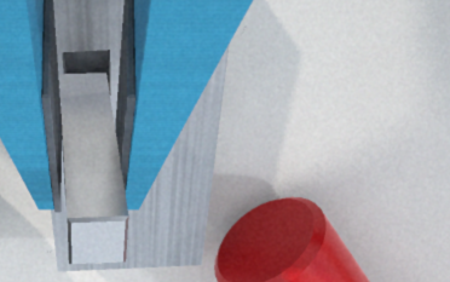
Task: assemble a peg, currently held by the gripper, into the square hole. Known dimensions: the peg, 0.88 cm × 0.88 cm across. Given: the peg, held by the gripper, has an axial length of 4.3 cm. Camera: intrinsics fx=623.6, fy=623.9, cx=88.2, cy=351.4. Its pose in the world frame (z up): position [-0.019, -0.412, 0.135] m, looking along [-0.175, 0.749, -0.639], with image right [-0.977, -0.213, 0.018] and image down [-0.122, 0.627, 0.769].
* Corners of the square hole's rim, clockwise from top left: [61, 52], [110, 49], [111, 95], [65, 98]
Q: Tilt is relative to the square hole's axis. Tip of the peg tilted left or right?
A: Left
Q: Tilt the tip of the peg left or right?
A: Right
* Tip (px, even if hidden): [82, 94]
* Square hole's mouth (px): [87, 74]
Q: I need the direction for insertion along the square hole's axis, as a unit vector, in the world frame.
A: [0.00, 0.00, -1.00]
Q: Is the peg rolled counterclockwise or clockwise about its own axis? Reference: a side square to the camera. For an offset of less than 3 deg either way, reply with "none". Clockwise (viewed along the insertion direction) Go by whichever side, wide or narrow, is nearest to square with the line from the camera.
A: Clockwise
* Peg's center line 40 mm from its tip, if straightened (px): [86, 229]
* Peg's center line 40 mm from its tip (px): [96, 229]
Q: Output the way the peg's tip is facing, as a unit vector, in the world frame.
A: [0.04, 0.01, -1.00]
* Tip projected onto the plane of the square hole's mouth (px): [82, 75]
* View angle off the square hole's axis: 26.4 deg
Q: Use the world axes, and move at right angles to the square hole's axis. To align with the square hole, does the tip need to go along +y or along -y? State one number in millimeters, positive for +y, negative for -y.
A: -0.4
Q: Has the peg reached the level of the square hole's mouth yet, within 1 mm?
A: No
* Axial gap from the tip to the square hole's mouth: 7.6 mm
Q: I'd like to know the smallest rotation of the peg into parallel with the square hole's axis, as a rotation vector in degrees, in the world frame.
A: [0, 2, 0]
